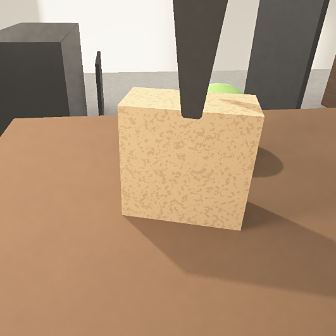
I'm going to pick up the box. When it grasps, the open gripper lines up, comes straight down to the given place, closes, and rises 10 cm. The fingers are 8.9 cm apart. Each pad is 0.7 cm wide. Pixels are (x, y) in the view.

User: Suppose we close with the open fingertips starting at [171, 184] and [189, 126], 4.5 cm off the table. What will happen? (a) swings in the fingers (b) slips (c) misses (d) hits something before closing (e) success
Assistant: e
